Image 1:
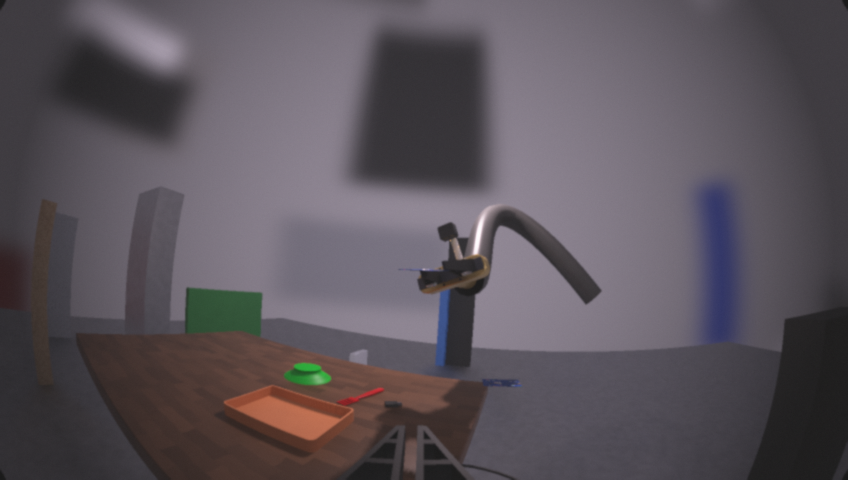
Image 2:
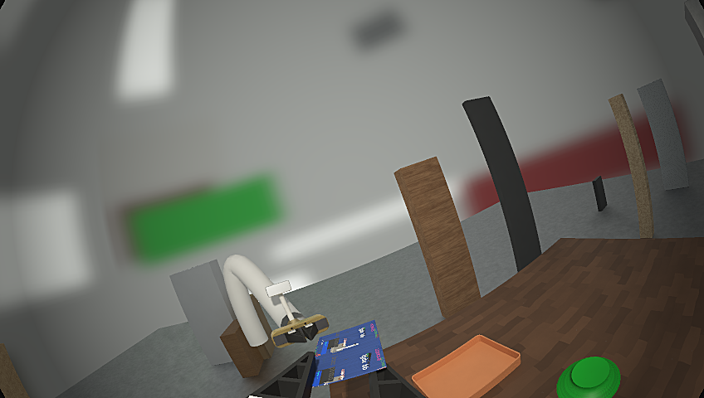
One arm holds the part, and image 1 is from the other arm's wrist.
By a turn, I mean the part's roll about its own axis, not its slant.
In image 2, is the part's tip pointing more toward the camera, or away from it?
away

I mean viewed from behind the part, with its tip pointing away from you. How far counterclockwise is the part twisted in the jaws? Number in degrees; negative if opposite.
20

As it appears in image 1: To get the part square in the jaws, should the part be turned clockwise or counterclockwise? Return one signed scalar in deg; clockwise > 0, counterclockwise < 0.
-20

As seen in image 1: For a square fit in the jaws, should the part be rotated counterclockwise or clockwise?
counterclockwise
